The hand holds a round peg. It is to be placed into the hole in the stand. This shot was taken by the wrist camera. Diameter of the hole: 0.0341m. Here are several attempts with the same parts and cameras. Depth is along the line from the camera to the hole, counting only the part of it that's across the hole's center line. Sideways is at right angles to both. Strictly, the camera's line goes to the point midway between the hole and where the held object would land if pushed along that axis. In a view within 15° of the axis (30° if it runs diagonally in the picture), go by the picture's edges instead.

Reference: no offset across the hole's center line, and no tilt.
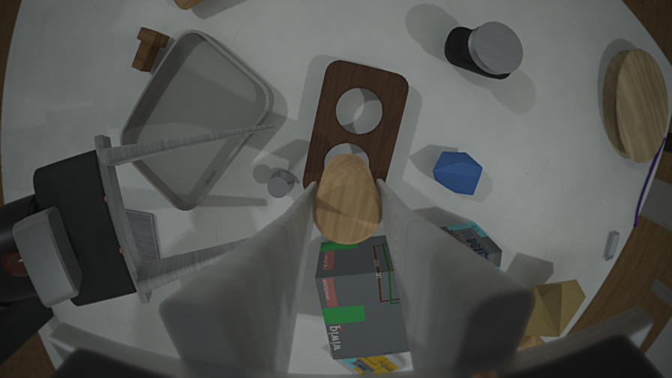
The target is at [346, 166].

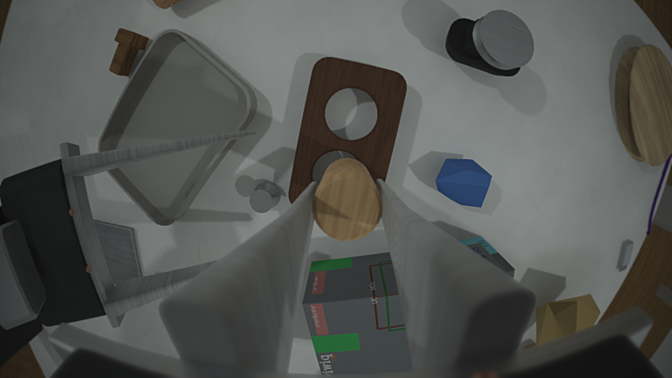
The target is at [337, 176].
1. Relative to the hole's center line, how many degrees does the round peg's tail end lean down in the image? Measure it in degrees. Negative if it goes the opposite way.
-3

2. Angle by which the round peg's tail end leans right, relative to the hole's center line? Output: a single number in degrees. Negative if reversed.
0

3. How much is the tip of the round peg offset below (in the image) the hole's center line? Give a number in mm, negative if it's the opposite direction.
+2
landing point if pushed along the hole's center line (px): [346, 180]

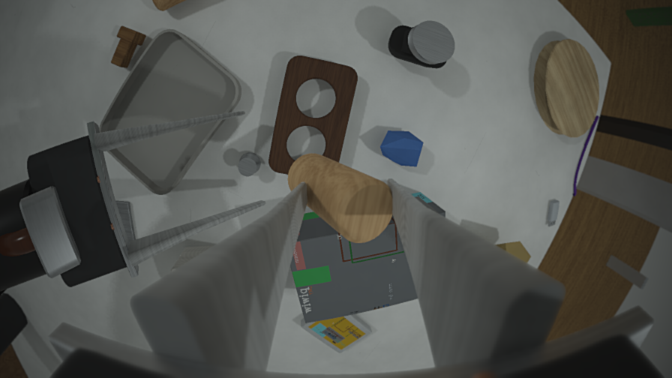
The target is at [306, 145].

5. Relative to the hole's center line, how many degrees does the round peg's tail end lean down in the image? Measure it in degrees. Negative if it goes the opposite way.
+1

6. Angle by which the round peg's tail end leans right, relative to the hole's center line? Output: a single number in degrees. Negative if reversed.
+20

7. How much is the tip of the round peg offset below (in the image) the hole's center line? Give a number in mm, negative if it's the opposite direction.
+9
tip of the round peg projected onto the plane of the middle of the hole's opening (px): [305, 155]

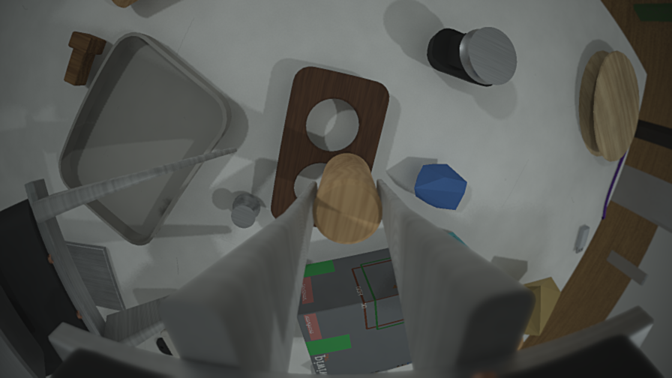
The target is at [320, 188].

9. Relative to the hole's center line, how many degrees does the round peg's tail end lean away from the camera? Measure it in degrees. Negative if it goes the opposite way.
-7

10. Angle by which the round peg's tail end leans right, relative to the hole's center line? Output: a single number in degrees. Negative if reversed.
-8

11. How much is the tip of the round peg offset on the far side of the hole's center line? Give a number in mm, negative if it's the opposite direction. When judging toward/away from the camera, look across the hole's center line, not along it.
-2
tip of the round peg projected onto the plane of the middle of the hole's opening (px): [346, 174]

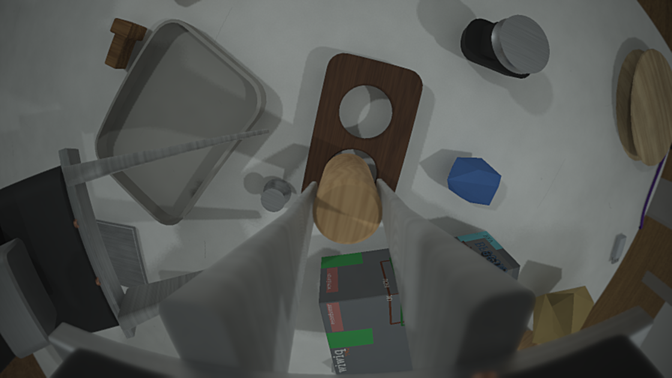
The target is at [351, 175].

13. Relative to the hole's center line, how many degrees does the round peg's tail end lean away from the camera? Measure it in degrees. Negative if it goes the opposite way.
-2

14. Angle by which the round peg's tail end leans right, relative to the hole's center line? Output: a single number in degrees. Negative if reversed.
-2

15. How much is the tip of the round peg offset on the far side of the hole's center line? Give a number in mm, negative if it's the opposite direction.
-1
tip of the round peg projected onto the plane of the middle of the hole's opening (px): [346, 175]

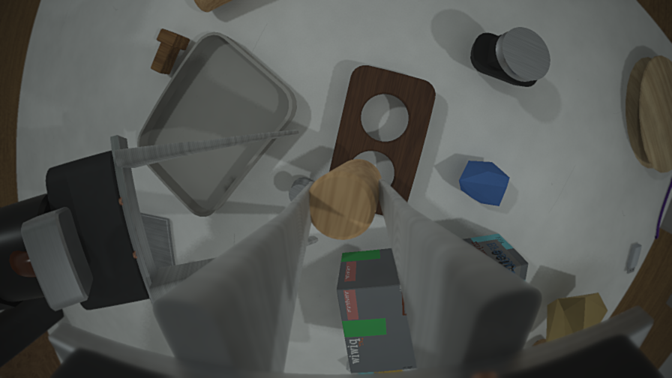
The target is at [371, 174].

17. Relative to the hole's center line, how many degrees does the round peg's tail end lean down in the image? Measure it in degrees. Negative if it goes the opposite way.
-4

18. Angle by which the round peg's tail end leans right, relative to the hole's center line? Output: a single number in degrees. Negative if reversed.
-6

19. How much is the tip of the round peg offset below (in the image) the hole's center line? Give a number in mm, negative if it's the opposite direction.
0
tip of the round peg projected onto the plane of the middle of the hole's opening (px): [359, 175]

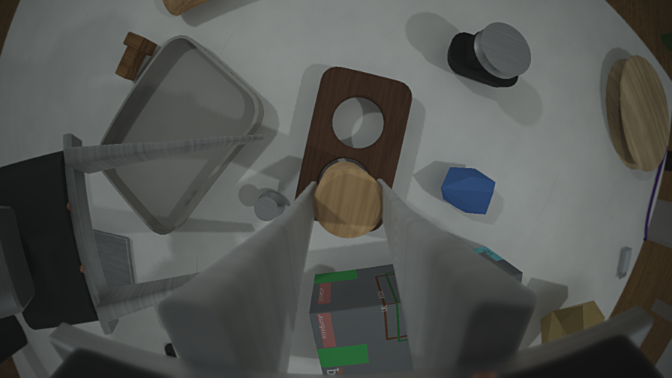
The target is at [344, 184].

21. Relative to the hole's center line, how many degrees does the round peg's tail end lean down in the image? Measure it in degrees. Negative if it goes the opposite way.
0

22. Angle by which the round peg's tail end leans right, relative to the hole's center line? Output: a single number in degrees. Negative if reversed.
0

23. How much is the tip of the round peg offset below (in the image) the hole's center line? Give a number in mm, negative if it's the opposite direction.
0
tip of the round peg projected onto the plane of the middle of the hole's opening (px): [344, 184]

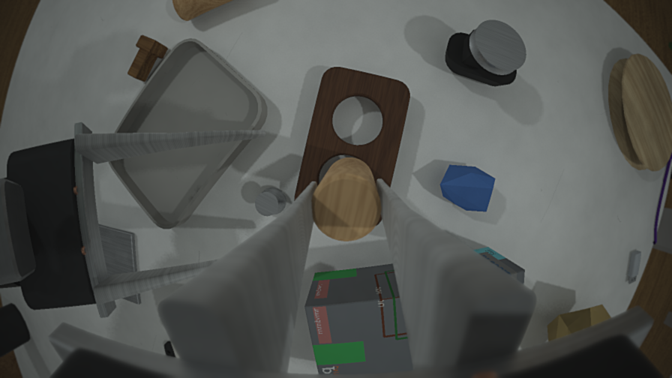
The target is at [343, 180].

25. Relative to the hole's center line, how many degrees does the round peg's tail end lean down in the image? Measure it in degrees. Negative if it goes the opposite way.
+7

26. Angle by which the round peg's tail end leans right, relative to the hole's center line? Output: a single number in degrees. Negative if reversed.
-2

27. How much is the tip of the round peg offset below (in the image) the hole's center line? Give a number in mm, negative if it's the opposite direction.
0
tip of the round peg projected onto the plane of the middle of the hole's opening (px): [349, 180]
